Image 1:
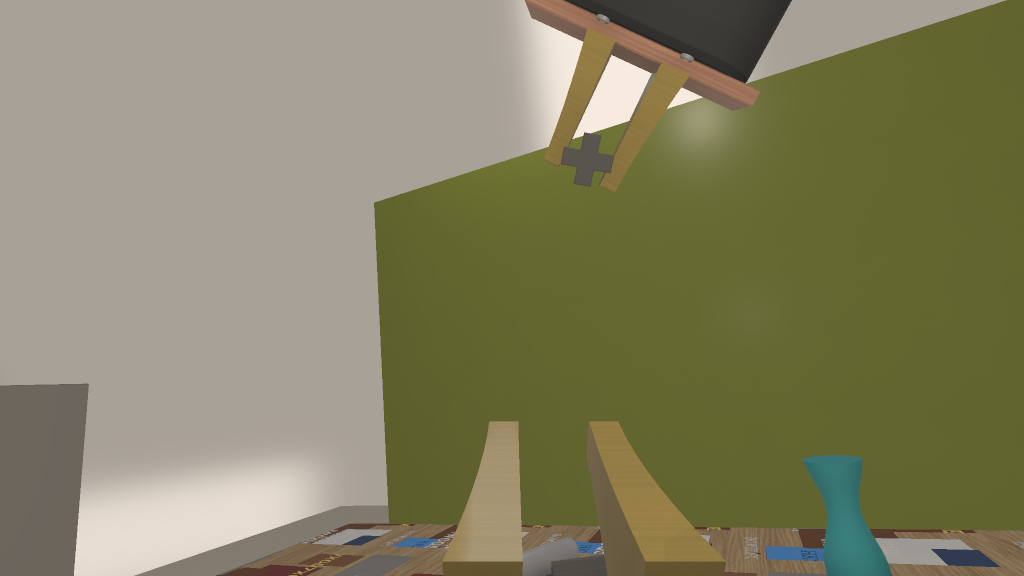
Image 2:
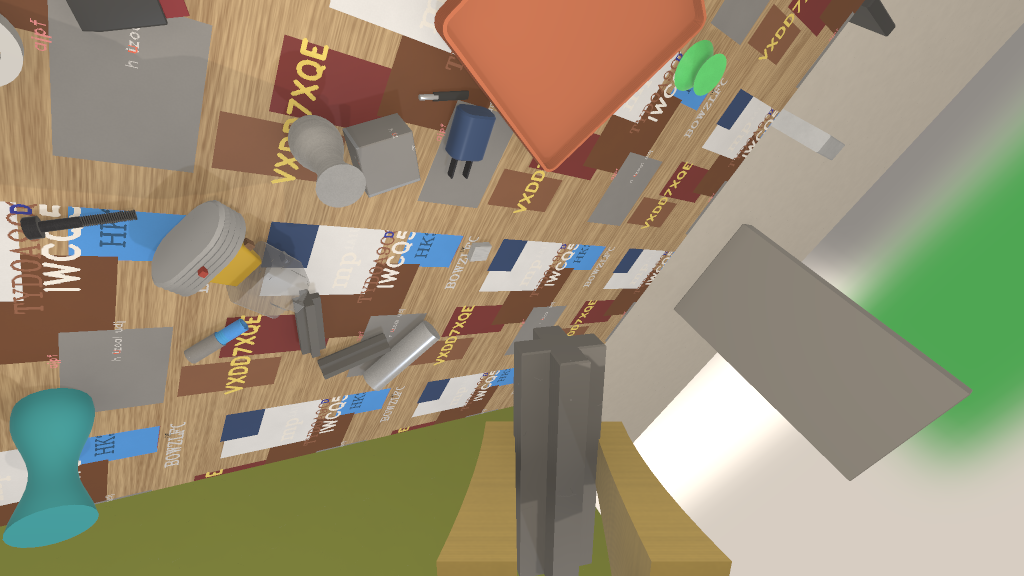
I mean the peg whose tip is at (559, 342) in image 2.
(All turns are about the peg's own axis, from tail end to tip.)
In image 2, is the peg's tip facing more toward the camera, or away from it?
toward
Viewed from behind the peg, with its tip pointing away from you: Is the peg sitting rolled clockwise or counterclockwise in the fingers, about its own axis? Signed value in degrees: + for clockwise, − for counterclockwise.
14
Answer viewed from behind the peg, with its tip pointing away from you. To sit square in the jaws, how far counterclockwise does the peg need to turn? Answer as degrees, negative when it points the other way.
14
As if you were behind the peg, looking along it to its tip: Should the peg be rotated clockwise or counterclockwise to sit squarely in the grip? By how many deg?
counterclockwise, 14°
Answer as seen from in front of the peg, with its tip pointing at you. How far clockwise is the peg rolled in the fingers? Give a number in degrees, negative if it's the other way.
-14
